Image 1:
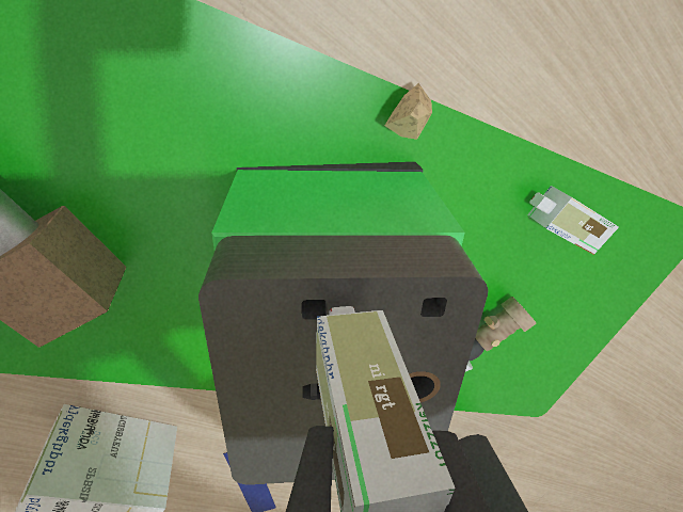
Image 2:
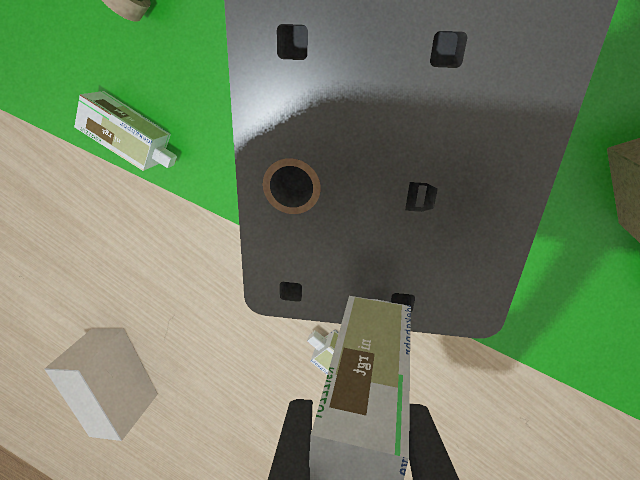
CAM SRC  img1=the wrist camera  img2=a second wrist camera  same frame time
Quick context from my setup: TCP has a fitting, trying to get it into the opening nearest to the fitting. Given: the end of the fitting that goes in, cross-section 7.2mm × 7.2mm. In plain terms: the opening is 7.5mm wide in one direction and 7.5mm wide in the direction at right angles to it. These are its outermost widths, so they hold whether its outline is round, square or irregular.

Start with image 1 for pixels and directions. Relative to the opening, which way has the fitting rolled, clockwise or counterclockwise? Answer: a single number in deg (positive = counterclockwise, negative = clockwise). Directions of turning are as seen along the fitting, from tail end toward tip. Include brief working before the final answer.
Across its tip, its midline runs from [328, 316] to [353, 314]
Matched to the opening, that would run from [328, 316] to [353, 314]
So it's rolled about 0°
Answer: 0
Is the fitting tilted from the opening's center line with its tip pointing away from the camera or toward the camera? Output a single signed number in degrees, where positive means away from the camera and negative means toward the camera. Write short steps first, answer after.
If it were straight, the fitting would be seen about 41° from end-on
It's seen about 44° from end-on
Its tail end leans 44 - 41 = 3° away from the camera, so its tip points toward the camera
Answer: -3
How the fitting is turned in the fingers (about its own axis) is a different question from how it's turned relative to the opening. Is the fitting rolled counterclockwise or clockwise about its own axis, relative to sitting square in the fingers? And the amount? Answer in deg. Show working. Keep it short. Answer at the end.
Across its tip, its midline runs from [328, 316] to [353, 314]
Square in the fingers, that would run from [328, 316] to [353, 314]
So it's rolled about 0°
Answer: 0°
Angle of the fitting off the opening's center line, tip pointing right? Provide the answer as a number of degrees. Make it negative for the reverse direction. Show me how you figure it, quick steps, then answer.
Tip at [341, 315]
50 mm back along its center line: [390, 493]
If it were straight, that would be at [361, 491]
The difference has a component of 28.8 px right
At about 5.31 px/mm, that's 28.8 / 5.31 = 5.4 mm
Its tail end leans asin(5.4 / 50) = 6° that way, so its tip points left
Answer: -6
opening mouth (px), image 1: [314, 309]
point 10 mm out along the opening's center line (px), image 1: [315, 332]
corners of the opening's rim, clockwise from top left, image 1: [301, 299], [327, 299], [326, 319], [301, 319]
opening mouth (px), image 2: [402, 303]
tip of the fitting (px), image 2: [378, 308]
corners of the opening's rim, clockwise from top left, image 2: [392, 292], [415, 294], [412, 313], [389, 311]
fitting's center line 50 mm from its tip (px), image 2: [357, 455]
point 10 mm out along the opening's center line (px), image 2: [405, 323]
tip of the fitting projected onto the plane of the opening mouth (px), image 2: [378, 302]
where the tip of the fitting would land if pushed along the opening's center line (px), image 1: [340, 307]
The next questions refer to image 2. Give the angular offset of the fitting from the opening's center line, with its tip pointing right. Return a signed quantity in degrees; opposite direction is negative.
6
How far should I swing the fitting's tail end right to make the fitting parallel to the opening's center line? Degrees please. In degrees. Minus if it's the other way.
6
